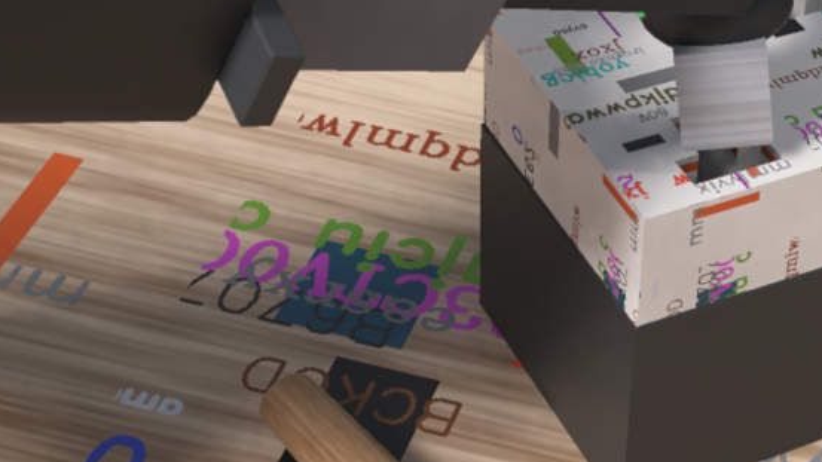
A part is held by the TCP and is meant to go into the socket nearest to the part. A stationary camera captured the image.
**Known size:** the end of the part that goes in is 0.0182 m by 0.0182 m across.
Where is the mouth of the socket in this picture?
x=713, y=142

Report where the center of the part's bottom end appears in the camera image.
x=726, y=127

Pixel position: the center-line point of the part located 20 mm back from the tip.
x=718, y=37

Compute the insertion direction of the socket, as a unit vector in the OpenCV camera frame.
[-0.09, 0.71, 0.70]

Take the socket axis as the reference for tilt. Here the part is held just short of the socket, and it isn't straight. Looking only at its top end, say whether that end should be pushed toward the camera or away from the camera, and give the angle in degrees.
Toward the camera, 10°

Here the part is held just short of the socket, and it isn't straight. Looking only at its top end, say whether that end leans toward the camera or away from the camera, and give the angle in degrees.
Away from the camera, 10°

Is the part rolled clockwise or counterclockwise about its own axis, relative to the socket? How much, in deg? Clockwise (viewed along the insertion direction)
Clockwise, 28°

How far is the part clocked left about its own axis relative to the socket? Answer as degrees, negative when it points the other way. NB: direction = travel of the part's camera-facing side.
28

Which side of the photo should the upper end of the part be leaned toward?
The right.

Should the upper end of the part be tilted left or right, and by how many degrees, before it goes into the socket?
Right, 10 degrees

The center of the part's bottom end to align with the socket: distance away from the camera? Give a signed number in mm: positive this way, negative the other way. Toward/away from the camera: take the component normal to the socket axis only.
0.2
